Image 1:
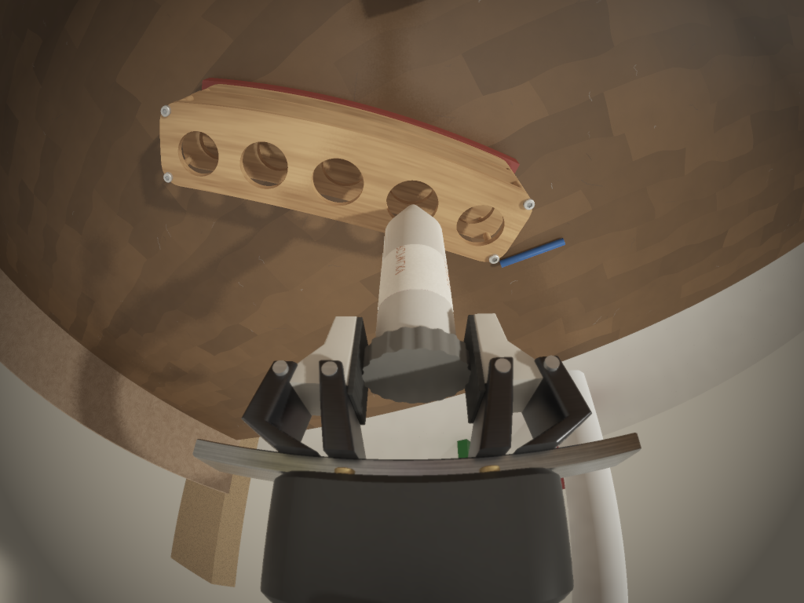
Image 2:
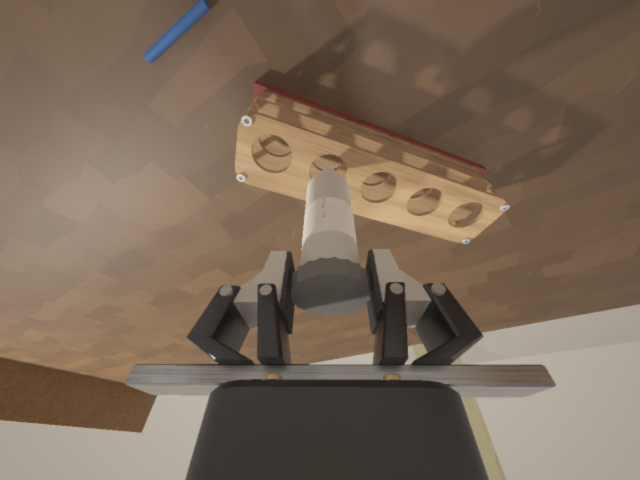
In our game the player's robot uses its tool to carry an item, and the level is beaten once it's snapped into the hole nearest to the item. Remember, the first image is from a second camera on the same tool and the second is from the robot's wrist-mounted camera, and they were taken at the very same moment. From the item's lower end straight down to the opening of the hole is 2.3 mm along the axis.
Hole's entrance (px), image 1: [412, 203]
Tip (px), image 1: [412, 210]
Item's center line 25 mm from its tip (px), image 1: [413, 235]
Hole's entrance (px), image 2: [328, 172]
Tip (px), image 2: [327, 171]
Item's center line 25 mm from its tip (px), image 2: [328, 190]
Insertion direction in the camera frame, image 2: [0.01, -0.72, 0.69]
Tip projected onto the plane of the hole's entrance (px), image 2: [327, 169]
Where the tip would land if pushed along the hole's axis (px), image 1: [412, 208]
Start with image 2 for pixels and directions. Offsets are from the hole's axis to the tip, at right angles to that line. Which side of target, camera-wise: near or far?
Near.
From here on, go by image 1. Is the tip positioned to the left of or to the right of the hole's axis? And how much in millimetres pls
Right, 0.3 mm
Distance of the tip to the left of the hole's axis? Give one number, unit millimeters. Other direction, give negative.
-0.3
